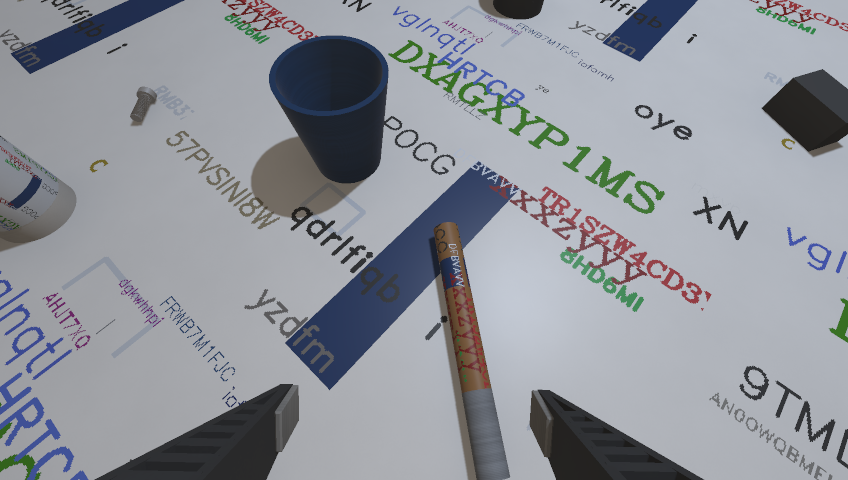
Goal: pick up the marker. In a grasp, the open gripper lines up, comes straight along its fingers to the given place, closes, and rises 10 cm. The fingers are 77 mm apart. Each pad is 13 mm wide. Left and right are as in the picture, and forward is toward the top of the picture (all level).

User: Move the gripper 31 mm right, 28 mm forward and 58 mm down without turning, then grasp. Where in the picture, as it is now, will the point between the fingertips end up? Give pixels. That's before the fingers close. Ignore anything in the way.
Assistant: (476, 353)

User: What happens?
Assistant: The fingers miss it, and close on air.
